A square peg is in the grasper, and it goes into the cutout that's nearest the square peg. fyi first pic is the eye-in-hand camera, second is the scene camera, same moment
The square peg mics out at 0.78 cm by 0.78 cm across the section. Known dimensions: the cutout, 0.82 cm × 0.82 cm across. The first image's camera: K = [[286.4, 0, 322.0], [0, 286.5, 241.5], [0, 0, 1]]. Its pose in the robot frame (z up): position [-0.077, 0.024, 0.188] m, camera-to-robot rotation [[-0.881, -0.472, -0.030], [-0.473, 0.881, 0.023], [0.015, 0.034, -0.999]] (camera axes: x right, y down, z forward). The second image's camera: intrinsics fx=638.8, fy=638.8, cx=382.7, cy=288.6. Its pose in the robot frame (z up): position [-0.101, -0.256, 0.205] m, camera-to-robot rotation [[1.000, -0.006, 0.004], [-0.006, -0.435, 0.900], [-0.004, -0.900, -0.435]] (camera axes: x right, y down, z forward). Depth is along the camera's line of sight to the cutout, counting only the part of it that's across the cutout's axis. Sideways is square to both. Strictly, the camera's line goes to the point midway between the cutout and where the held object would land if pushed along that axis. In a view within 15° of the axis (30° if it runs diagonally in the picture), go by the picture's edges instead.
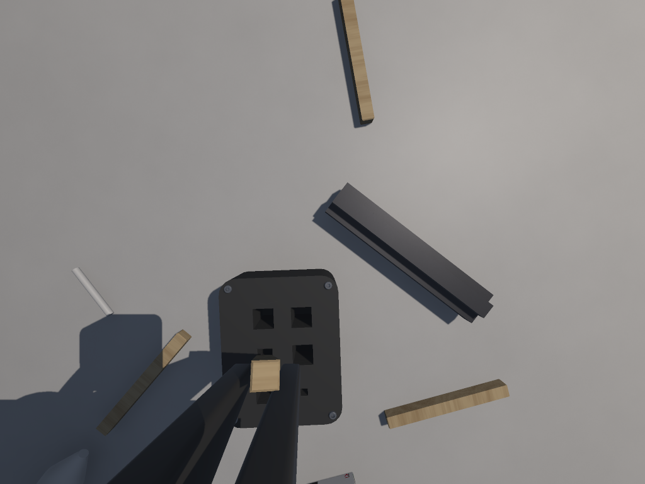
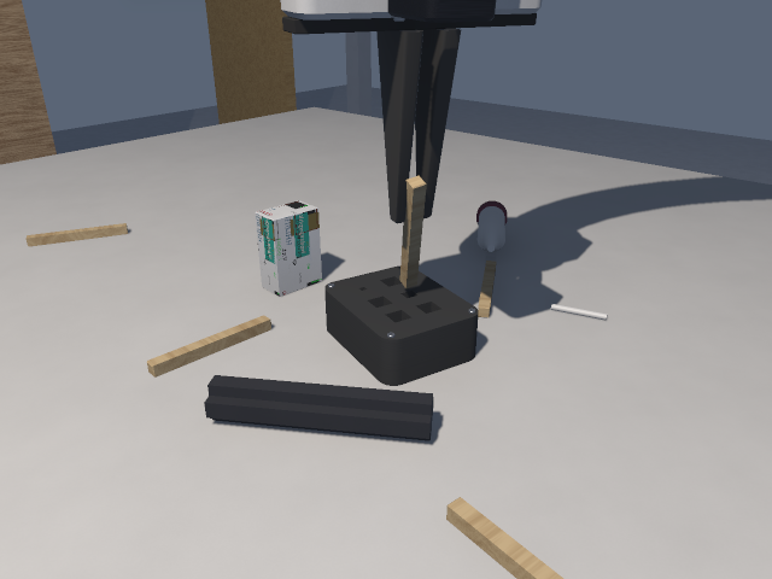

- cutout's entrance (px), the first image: [264, 356]
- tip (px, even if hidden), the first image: [263, 362]
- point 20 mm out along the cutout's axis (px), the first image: [257, 374]
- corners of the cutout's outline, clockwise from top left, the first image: [257, 349], [271, 348], [272, 363], [257, 364]
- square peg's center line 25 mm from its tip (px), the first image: [264, 365]
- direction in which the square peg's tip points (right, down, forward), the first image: [-0.19, 0.34, 0.92]
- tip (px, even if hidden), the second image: [408, 282]
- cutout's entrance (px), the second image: [409, 293]
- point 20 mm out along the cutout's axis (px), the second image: [410, 264]
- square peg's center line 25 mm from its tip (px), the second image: [410, 255]
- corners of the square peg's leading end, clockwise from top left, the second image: [401, 281], [410, 277], [415, 284], [406, 288]
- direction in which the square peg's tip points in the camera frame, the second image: [-0.02, 0.64, 0.77]
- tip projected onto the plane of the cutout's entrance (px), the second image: [408, 294]
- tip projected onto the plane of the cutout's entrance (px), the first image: [266, 356]
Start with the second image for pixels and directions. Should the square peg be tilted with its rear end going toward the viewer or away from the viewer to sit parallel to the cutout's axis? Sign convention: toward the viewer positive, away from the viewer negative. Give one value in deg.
-24
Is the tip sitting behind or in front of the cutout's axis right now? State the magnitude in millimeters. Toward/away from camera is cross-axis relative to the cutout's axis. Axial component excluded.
0.5 mm in front
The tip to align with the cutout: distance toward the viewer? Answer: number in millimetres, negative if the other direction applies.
-0.5
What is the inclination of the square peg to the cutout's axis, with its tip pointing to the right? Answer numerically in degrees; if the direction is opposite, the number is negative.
-2
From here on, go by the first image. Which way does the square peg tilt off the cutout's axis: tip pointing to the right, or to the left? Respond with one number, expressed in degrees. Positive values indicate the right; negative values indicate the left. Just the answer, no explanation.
-1
